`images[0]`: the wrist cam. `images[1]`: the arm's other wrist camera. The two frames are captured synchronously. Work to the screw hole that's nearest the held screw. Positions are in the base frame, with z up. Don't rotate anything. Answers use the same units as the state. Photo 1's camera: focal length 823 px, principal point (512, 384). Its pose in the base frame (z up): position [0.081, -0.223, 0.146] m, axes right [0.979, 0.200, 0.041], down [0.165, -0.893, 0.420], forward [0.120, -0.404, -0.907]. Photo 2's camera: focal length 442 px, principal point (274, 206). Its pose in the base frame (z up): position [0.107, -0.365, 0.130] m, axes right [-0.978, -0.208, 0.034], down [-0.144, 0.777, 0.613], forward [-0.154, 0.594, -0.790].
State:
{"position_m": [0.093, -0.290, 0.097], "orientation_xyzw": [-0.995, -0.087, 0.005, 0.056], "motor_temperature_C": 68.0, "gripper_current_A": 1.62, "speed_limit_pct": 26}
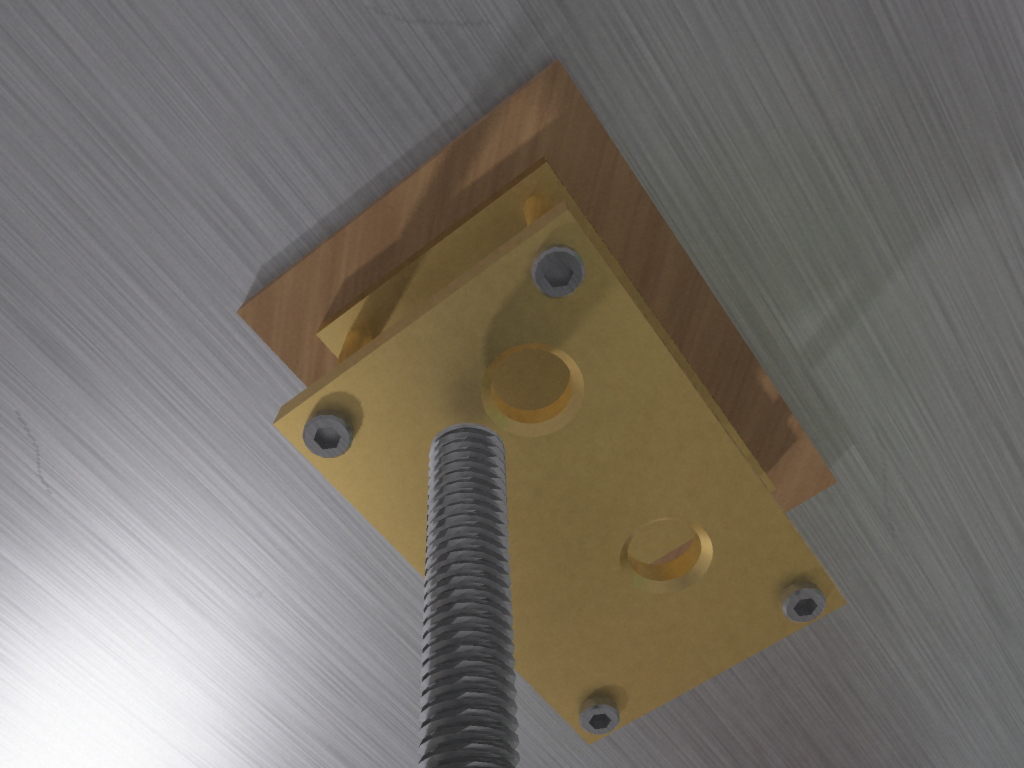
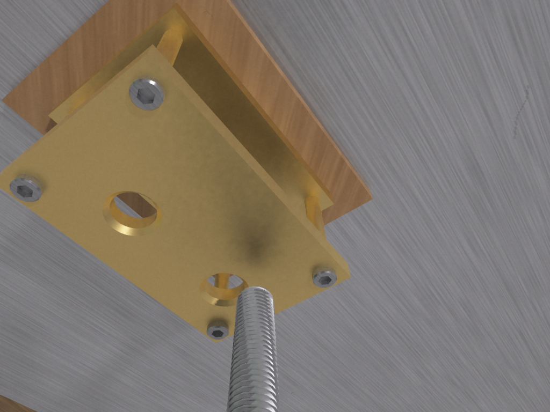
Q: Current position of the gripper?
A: [0.093, -0.290, 0.097]

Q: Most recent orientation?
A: [-0.995, -0.087, 0.005, 0.056]

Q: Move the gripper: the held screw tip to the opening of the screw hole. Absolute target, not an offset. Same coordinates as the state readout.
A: [0.101, -0.284, 0.089]

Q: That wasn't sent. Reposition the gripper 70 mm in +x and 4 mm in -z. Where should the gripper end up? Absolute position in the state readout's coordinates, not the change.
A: [0.163, -0.290, 0.093]
